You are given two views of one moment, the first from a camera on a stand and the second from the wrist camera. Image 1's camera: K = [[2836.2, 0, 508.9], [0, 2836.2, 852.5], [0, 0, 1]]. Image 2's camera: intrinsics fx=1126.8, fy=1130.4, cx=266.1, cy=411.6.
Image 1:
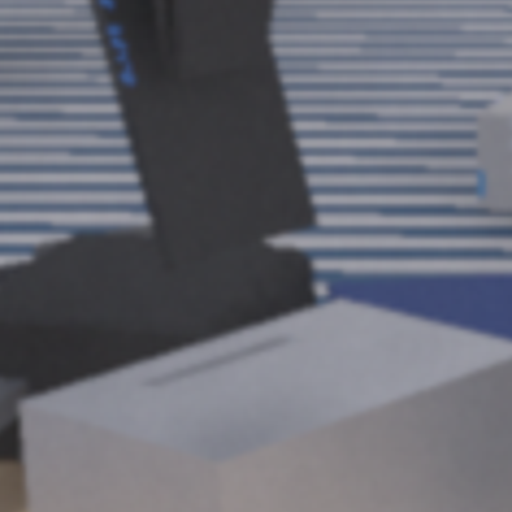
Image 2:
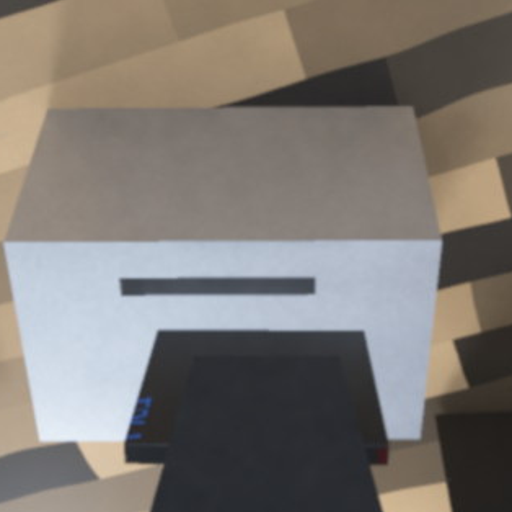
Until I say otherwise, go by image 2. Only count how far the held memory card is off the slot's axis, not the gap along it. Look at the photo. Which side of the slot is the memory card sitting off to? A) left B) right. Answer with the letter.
B

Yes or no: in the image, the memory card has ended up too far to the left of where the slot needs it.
No

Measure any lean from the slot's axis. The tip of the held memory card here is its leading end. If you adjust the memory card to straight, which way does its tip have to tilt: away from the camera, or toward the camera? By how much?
Toward the camera, 18 degrees

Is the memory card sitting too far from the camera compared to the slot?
No

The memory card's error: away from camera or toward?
Toward the camera.
